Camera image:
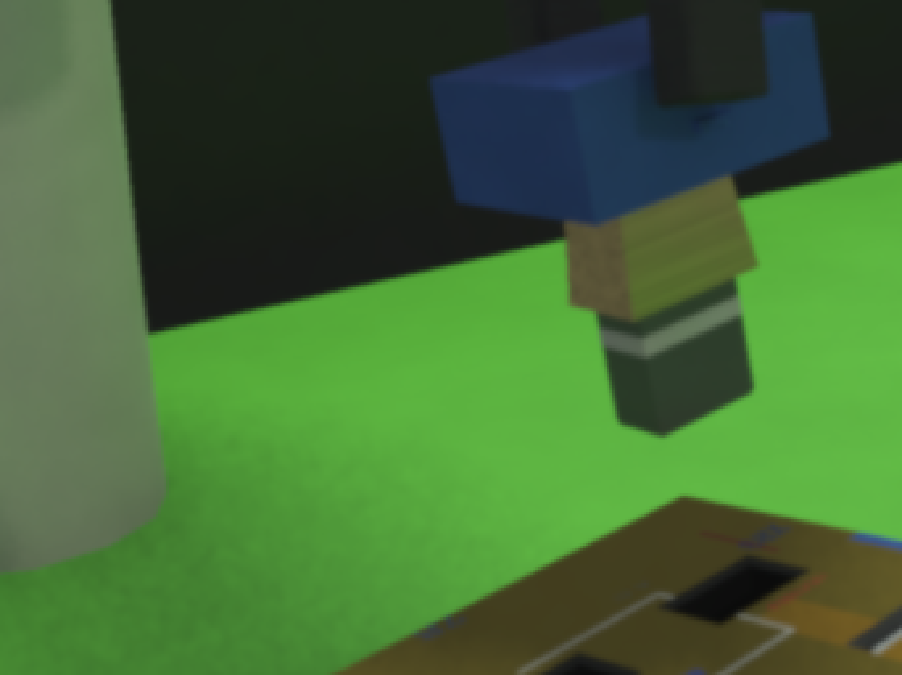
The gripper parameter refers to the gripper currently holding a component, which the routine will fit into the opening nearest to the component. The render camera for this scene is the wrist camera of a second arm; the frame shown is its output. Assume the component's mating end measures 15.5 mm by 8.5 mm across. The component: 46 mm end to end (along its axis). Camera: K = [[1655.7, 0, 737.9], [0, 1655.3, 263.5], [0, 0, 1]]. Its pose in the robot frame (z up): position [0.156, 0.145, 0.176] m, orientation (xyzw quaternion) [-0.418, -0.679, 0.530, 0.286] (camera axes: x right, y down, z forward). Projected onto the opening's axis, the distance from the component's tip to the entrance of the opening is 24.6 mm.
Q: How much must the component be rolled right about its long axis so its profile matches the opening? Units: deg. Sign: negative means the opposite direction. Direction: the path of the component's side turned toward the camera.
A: 7.6
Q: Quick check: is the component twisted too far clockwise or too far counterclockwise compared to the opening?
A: clockwise
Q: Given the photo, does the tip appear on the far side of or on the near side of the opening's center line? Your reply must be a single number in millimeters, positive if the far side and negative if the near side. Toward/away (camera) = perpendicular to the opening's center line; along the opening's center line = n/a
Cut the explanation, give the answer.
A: 0
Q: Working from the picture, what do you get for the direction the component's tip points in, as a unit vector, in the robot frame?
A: [-0.08, 0.07, -0.99]
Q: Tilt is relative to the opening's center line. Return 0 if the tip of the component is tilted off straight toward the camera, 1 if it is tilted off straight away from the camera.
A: 1
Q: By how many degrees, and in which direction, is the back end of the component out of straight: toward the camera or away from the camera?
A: 4.5°, toward the camera
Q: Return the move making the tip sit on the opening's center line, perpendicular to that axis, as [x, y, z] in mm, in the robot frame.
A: [-1.8, 2.6, 0.2]
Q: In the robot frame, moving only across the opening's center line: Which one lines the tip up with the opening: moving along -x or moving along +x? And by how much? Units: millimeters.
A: 2 mm -x
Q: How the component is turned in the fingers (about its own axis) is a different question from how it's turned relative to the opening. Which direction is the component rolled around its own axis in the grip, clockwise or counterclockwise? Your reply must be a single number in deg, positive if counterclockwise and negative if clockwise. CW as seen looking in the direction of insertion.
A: 9.9
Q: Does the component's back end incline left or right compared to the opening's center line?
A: Left
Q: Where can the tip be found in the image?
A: (686, 408)
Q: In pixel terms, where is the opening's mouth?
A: (735, 588)
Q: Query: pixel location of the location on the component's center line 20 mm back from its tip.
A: (659, 256)
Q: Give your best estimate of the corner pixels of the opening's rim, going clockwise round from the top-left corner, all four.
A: (666, 606), (748, 558), (802, 571), (720, 620)
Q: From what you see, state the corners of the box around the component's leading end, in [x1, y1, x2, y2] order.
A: [621, 381, 751, 437]
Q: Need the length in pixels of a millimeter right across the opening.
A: 7.9
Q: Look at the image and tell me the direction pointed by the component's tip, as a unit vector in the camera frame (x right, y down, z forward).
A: [0.16, 0.94, 0.30]
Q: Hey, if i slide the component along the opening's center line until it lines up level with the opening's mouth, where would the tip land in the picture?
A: (710, 592)
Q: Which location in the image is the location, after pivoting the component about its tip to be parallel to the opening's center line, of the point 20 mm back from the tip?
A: (667, 252)
